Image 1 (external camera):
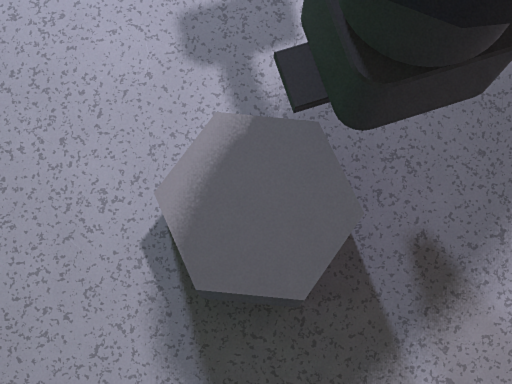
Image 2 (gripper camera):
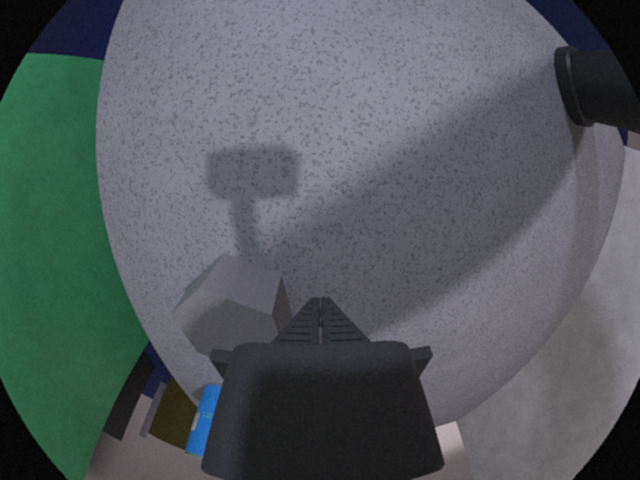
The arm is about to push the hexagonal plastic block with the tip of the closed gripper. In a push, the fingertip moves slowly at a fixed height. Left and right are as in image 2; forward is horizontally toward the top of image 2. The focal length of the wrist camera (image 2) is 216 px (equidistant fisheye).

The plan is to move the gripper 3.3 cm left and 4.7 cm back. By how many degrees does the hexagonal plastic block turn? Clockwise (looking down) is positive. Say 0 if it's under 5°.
22
